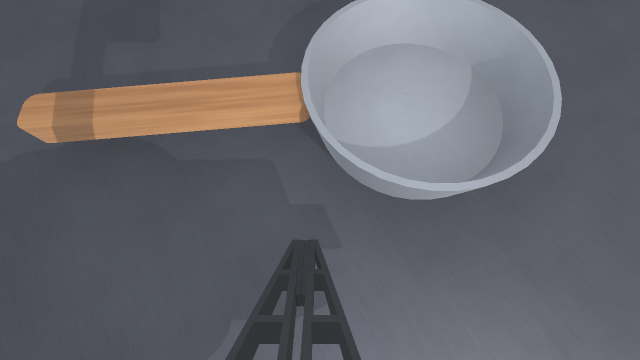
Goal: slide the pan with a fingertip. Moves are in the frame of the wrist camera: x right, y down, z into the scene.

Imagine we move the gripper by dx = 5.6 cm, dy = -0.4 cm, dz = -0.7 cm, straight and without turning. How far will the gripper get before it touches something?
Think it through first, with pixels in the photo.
Path of the gripper's tip: (305, 245) to (441, 240)
Height above the table: 2.4 cm to 3.0 cm
Nothing is in the way.
Answer: All the way

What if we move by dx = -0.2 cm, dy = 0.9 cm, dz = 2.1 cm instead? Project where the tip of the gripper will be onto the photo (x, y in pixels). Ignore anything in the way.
(304, 254)

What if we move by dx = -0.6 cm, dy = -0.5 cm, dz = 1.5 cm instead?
(294, 229)
